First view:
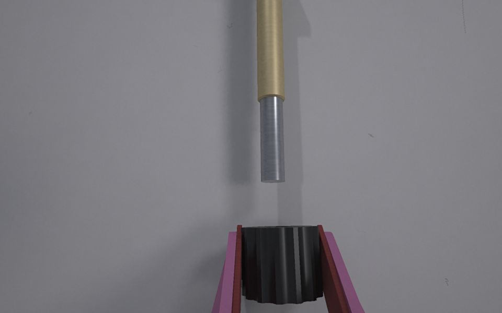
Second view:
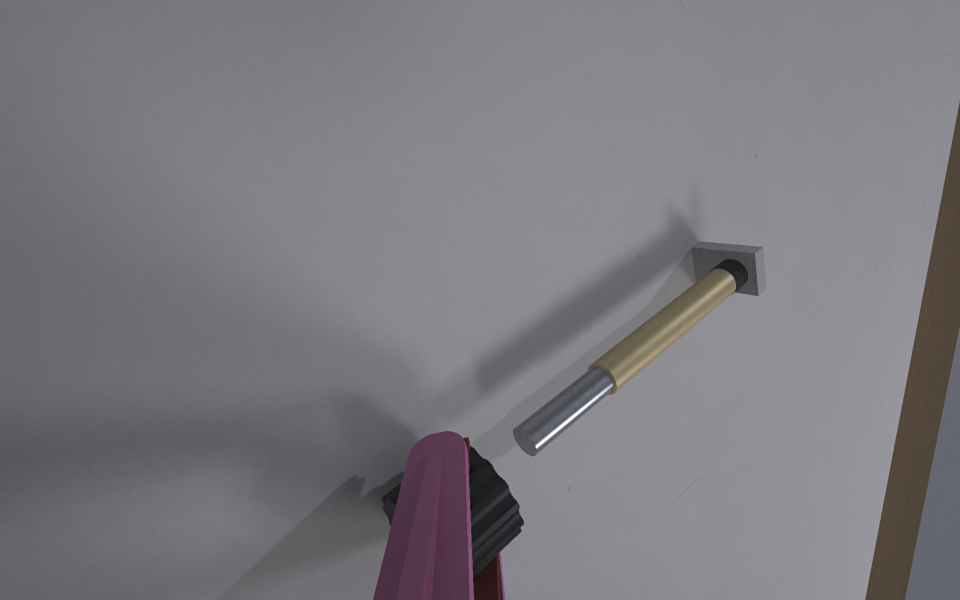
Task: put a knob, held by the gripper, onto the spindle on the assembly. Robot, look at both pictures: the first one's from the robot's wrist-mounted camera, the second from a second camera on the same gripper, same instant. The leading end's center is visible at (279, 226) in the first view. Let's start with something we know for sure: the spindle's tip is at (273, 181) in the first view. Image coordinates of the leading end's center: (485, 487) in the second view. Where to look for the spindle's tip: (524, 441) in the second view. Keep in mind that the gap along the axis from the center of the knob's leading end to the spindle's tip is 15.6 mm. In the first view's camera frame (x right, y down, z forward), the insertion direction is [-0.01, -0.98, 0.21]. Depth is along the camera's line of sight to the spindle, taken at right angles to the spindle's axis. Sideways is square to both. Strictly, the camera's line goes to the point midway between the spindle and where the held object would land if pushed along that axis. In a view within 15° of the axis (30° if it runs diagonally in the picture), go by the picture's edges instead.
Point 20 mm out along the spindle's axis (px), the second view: (465, 489)
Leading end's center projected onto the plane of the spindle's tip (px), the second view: (530, 449)
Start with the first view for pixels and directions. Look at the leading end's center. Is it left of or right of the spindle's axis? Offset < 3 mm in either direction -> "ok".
ok
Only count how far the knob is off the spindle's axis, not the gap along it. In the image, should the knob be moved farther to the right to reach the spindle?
No
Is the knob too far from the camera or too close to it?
Too close to the camera, by 1.6 mm.
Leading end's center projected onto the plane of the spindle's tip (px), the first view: (278, 180)
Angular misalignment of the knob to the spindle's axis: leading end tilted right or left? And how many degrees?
Left, 1 deg
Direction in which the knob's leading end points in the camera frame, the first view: [-0.02, -0.98, 0.21]
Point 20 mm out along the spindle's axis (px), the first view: (274, 239)
